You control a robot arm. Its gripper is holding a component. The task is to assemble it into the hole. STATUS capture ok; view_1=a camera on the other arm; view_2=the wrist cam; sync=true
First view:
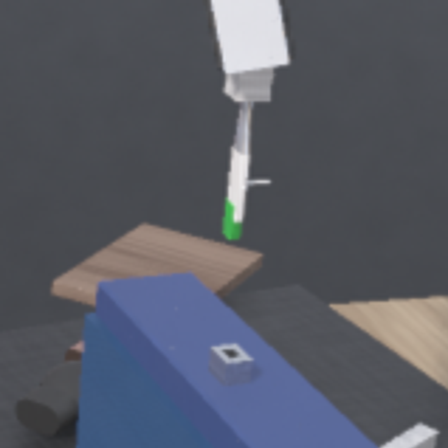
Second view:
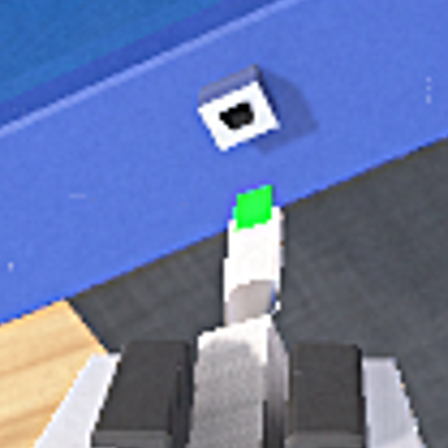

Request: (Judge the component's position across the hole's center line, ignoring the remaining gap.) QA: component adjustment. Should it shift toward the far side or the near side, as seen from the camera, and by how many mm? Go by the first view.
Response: Near side, 2 mm
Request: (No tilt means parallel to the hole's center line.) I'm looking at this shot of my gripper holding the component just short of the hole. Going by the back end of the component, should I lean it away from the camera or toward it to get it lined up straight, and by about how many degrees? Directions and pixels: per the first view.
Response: Away from the camera, 2°
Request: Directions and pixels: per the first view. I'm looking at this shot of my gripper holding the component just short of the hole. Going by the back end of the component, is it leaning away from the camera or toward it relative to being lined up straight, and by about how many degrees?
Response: Toward the camera, 2°
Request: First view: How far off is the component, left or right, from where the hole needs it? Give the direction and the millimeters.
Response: 3 mm left
